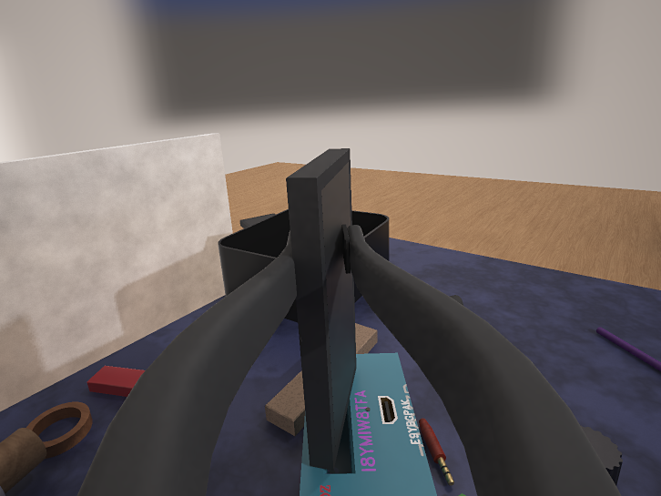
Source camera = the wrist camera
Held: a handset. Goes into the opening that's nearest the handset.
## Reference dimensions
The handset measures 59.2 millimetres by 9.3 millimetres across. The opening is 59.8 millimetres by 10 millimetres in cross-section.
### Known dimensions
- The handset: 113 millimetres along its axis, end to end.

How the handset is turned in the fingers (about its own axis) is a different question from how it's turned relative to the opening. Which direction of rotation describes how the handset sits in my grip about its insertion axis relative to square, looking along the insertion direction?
Clockwise
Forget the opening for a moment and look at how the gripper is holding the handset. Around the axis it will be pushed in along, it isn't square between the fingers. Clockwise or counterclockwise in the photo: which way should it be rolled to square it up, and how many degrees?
counterclockwise, 14 degrees
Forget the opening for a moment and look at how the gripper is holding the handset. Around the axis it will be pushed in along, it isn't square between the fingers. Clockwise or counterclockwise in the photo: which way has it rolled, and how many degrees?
clockwise, 14 degrees
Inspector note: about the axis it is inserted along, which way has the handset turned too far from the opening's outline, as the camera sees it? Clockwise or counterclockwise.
clockwise
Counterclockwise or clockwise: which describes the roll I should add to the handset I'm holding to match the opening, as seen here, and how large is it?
Counterclockwise, 13°.
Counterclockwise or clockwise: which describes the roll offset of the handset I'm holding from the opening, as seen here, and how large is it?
Clockwise, 13°.
